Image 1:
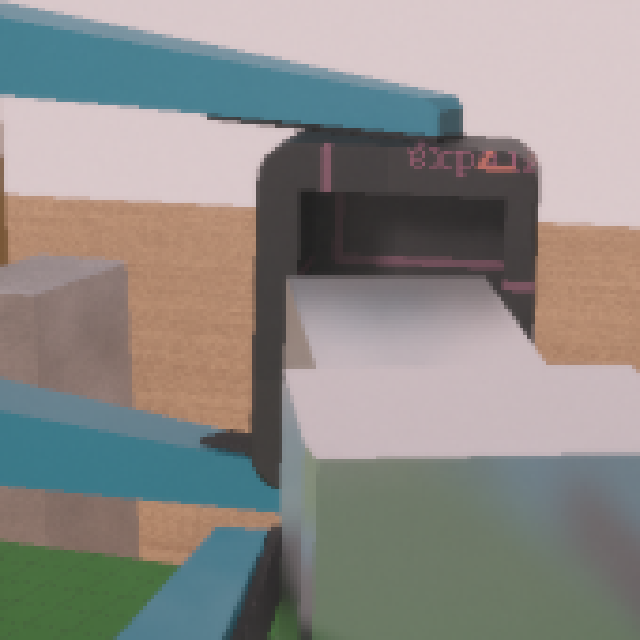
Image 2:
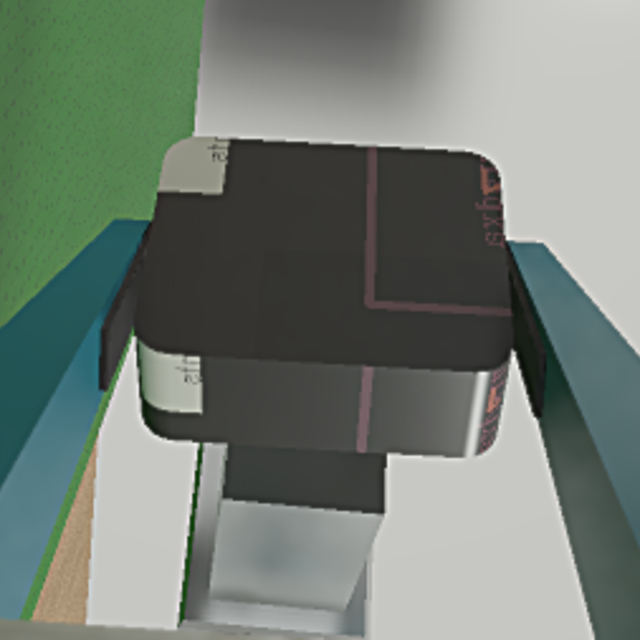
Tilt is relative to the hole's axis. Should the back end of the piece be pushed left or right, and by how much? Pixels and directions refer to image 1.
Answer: Left, 12.4°

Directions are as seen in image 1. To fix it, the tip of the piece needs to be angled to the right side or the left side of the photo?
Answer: It needs to be angled to the right side.

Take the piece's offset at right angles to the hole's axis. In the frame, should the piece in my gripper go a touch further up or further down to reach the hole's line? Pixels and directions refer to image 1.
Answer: up

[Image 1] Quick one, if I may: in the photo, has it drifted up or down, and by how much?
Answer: Down, 5 mm

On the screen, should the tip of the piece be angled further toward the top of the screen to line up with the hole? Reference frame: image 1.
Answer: No

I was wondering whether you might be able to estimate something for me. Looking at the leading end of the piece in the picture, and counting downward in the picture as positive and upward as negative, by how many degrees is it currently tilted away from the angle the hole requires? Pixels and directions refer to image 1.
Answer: -5.0°
